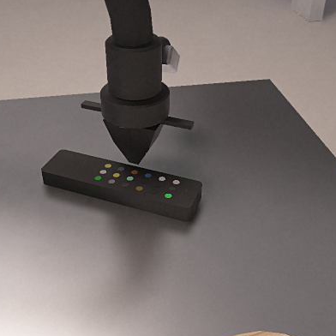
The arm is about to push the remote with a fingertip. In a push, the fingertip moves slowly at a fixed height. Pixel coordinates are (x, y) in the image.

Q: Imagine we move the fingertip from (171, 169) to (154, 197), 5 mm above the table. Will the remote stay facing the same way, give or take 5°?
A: No
